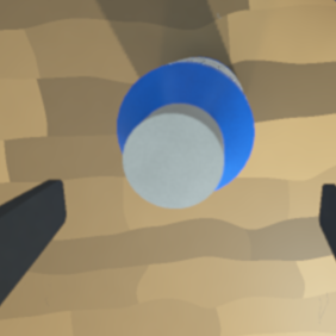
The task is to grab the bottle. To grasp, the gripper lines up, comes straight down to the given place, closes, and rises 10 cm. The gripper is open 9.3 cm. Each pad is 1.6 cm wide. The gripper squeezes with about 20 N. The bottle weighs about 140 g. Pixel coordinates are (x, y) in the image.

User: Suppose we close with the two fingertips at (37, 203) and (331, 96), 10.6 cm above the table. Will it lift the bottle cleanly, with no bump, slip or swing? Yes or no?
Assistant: Yes
